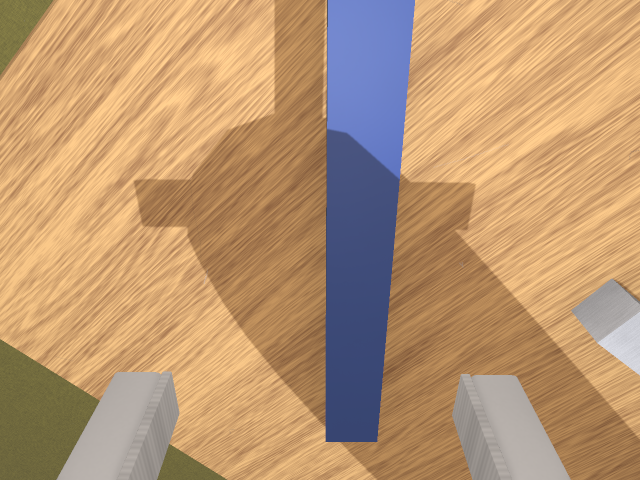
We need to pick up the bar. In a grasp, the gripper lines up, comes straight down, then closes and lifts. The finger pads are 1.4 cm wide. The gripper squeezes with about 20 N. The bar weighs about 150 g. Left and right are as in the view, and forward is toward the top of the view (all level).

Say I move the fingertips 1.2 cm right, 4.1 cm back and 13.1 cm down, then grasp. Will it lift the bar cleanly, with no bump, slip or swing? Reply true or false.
true

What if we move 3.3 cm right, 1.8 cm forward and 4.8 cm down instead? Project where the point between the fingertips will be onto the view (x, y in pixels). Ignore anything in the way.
(419, 239)

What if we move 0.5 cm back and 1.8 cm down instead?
(316, 358)
